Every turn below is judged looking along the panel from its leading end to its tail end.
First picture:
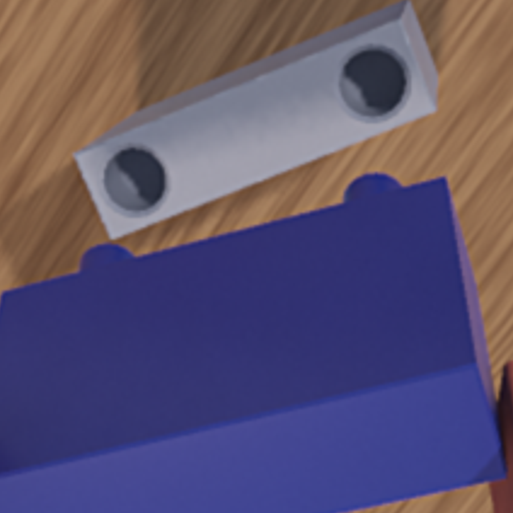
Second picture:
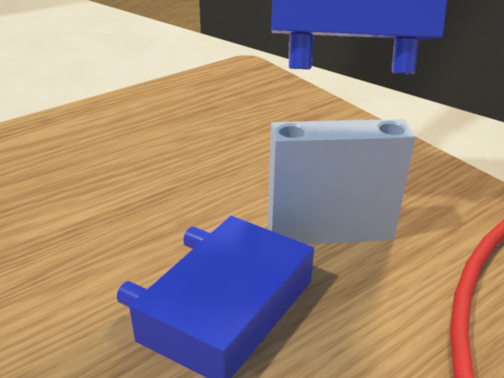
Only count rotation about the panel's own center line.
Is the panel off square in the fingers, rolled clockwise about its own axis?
yes
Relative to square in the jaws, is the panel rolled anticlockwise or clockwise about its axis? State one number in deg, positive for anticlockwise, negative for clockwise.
-19
